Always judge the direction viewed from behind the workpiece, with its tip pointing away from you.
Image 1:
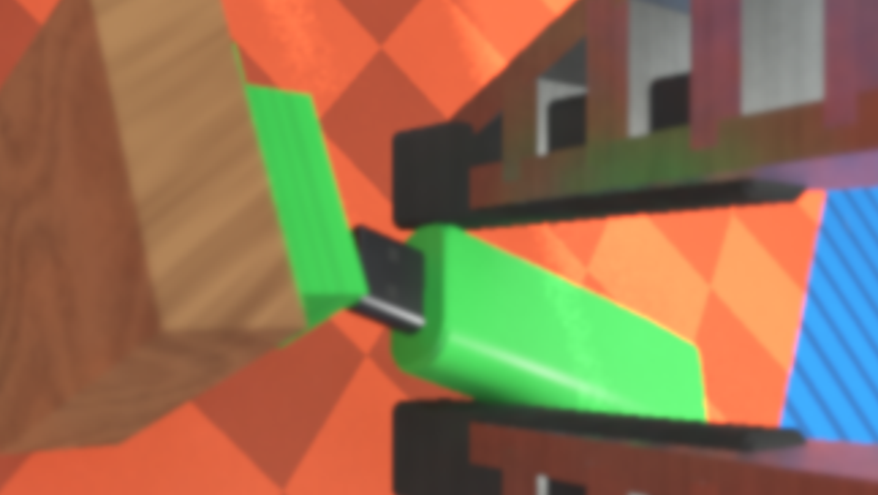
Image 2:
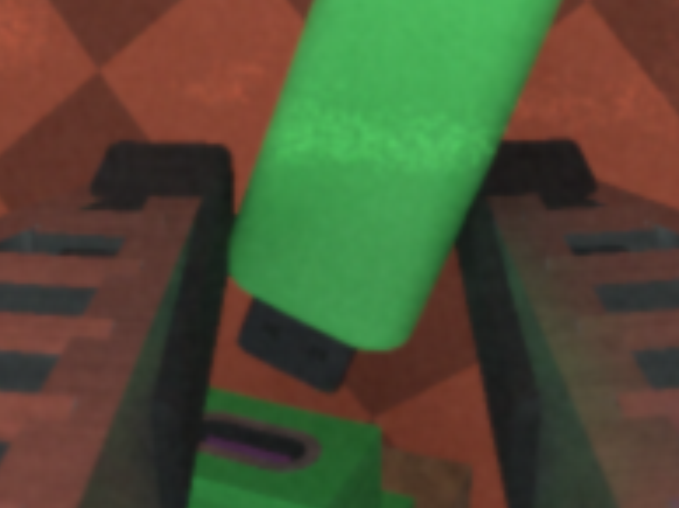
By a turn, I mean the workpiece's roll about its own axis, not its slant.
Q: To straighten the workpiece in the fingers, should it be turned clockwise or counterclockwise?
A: Counterclockwise

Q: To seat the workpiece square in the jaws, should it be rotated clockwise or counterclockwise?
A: Counterclockwise
